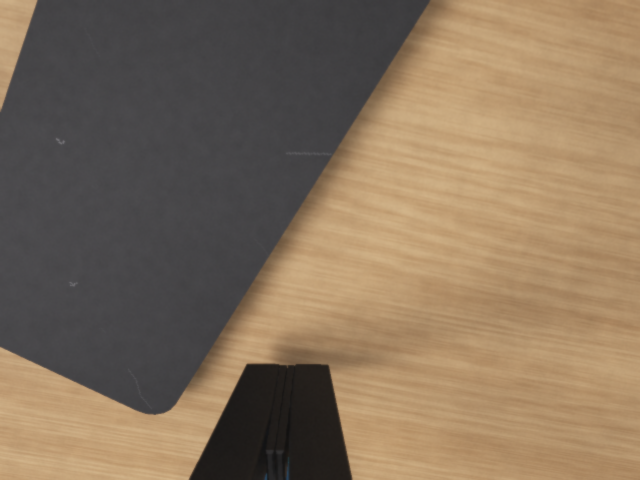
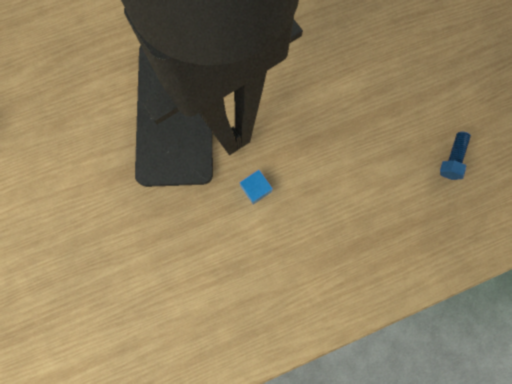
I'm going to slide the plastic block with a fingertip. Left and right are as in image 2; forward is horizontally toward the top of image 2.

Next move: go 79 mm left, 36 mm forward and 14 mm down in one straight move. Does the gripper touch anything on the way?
Yes.
